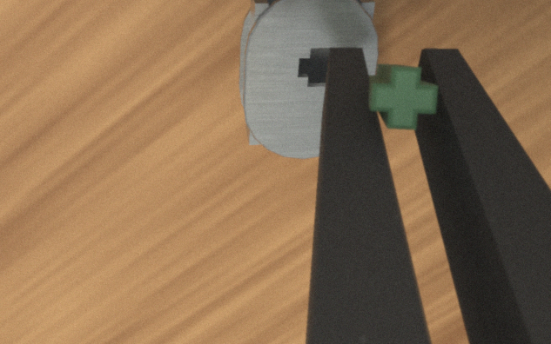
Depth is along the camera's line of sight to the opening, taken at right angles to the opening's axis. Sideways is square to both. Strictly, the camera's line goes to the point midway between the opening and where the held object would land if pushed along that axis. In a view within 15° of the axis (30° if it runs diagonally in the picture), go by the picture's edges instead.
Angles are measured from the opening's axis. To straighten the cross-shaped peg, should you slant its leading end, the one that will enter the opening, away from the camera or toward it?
toward
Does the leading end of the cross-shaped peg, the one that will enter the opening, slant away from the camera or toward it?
away
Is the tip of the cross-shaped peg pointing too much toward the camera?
No
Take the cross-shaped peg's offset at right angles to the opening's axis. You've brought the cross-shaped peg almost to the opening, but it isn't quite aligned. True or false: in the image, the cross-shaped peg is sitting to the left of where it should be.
False
